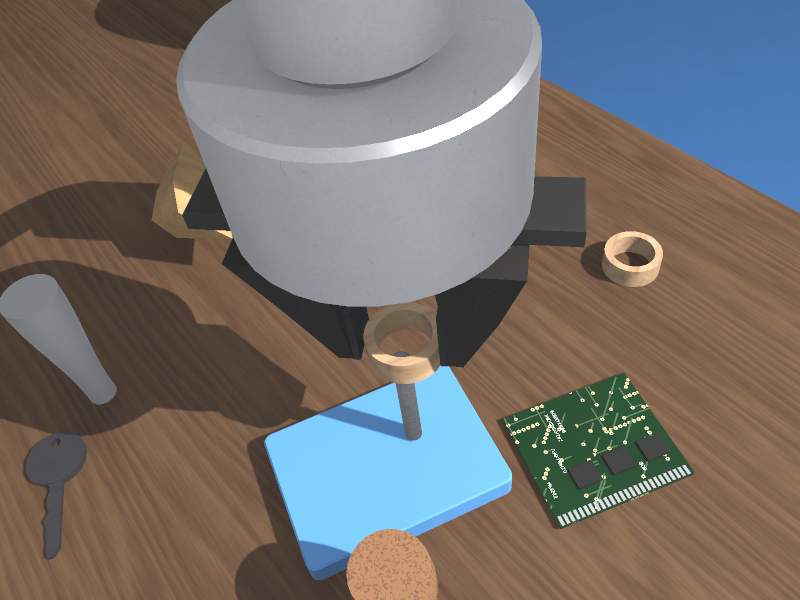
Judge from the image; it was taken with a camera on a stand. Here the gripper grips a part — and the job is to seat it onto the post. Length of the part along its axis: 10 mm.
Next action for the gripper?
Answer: It's lined up and straight, so push it straight on.
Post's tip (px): x=400, y=357
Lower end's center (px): x=406, y=352
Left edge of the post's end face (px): x=394, y=358
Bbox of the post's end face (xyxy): [394, 352, 406, 362]
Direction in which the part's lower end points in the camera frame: [0.10, 0.64, 0.76]
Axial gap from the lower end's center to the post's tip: 1.2 mm
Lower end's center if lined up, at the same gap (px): x=400, y=355
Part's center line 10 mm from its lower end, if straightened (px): x=403, y=333
